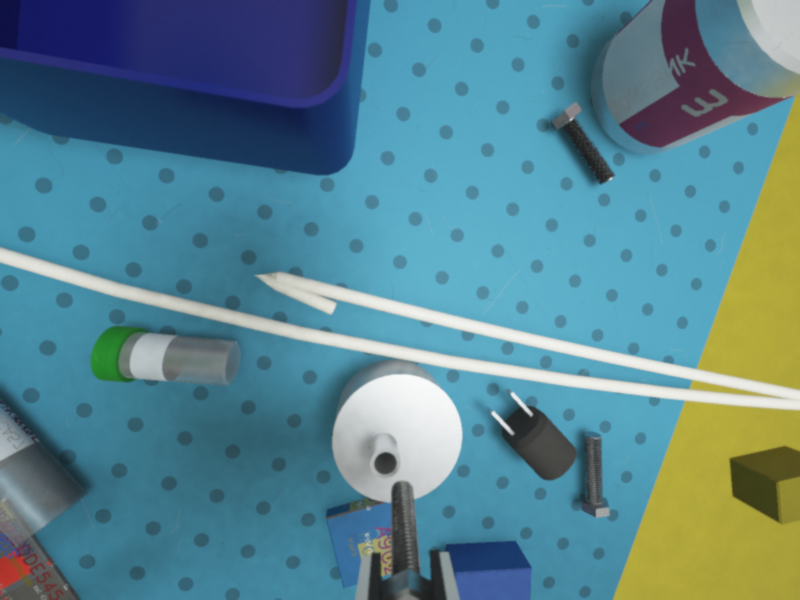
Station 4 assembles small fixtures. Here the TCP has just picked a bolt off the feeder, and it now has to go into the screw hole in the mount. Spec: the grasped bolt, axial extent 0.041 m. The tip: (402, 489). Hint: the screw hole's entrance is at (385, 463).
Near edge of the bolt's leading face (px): (400, 479)
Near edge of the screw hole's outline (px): (383, 452)
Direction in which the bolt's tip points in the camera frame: [-0.03, -0.17, 0.98]
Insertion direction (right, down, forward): [-0.11, -0.05, 0.99]
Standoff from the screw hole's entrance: 8.4 mm
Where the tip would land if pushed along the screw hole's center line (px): (399, 475)
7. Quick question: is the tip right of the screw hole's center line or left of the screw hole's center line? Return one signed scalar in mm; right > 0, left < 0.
4.4
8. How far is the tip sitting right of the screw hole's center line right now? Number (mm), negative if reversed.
4.4
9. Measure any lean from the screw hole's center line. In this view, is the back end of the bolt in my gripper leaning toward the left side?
Yes
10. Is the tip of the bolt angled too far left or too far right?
Too far right
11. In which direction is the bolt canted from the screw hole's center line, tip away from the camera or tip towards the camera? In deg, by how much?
Towards, 7 degrees
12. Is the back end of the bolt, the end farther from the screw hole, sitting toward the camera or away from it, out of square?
Away from it
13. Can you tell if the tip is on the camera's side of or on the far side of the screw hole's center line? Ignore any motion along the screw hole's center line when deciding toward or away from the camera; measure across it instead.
Far side
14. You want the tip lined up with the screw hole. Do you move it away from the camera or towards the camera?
Towards
